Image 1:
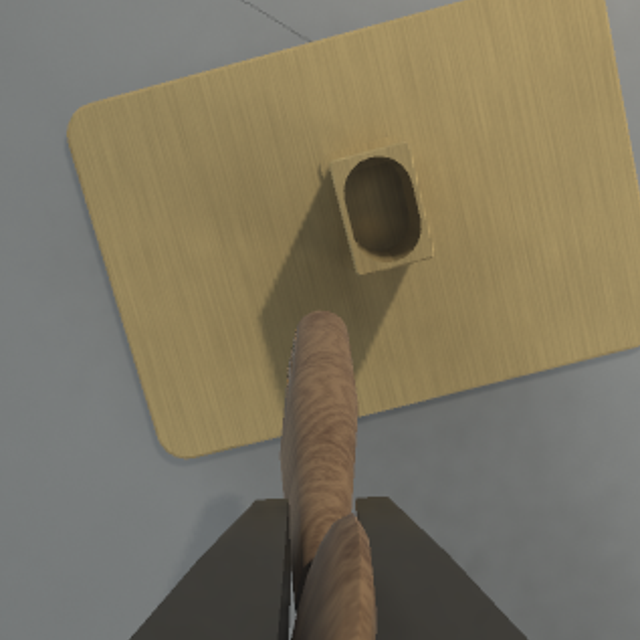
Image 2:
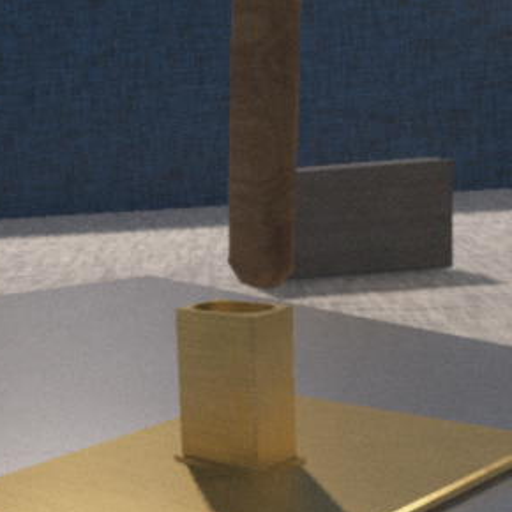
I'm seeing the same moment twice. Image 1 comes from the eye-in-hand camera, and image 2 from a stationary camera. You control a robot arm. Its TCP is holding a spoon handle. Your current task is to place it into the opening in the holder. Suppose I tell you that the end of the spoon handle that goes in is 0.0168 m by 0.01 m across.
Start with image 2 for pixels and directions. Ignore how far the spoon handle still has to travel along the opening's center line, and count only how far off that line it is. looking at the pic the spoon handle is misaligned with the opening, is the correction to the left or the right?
to the left

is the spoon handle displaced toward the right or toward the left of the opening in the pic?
toward the right

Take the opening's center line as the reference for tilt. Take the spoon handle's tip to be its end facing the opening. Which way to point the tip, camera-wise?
Toward the camera.

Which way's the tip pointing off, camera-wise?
Away from the camera.

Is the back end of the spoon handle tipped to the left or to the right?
right

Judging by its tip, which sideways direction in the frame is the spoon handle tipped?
Left

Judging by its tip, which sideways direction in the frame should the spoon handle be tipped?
Right

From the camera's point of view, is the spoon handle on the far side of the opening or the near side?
The near side
